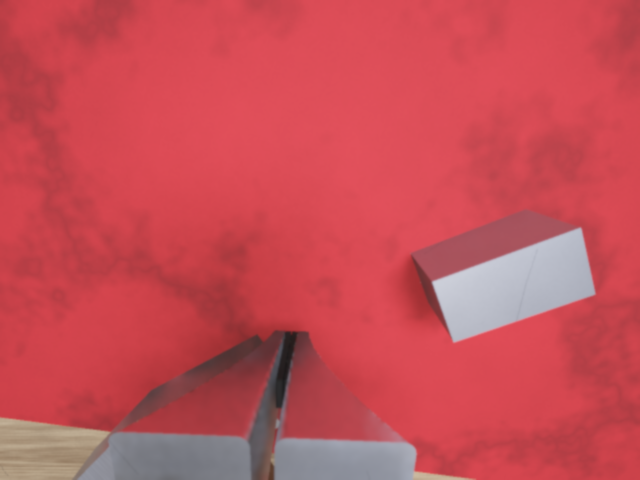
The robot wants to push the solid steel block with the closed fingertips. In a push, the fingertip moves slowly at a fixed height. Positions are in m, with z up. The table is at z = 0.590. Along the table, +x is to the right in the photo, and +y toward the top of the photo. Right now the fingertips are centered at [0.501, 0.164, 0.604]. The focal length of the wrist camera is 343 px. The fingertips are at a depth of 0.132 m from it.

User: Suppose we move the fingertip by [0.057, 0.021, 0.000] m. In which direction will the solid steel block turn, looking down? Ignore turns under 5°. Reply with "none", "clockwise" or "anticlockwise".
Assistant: none
